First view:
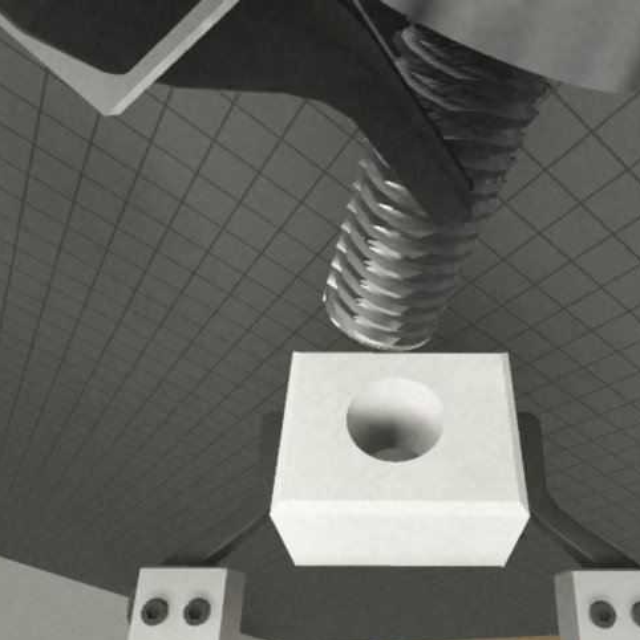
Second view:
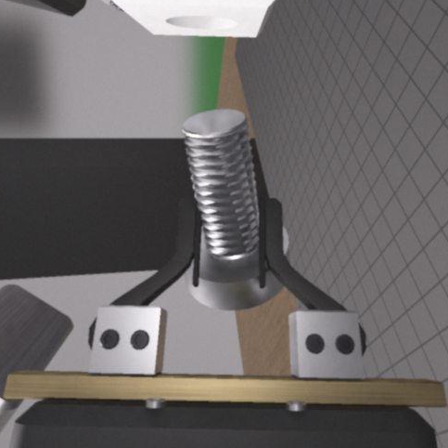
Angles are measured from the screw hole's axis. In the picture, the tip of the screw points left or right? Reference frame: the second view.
left
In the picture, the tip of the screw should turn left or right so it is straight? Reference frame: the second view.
right
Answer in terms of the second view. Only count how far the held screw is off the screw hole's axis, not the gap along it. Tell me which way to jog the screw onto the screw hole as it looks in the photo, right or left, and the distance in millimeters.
Left, 4.0 millimeters
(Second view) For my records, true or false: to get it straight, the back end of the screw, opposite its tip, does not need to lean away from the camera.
True
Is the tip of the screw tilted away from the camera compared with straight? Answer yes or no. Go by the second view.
no
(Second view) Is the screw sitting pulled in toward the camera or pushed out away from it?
Pulled in toward the camera, 2.8 mm.
